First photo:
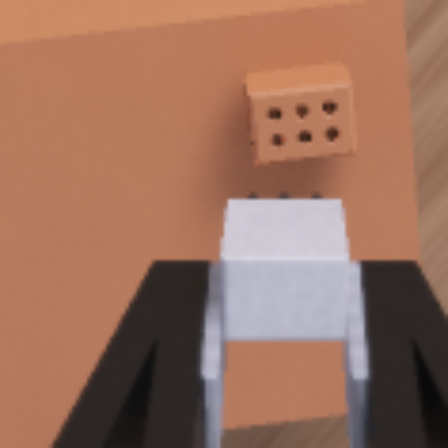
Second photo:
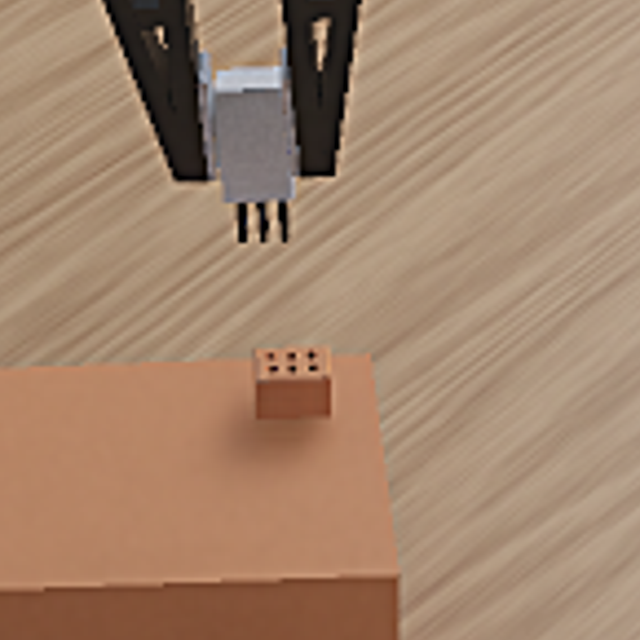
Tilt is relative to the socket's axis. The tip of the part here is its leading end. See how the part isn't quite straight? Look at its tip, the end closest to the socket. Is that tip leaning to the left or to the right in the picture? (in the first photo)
Right
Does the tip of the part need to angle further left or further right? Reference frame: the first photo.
Further left
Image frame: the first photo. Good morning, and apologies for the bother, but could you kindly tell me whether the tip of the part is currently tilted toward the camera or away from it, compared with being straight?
Away
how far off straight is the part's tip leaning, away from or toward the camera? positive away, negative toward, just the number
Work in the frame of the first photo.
+8°
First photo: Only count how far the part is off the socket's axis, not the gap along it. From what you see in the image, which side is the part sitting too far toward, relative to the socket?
The left
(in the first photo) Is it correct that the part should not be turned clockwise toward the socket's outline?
Yes
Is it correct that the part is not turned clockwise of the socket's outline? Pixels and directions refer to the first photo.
No
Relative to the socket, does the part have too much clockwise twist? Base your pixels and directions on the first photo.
Yes.
